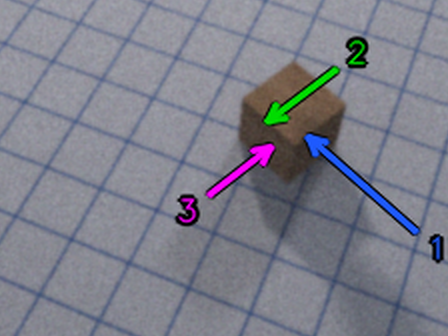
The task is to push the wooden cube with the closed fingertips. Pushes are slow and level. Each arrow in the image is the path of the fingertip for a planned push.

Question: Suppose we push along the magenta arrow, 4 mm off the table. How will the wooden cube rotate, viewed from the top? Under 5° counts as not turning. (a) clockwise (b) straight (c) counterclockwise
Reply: b
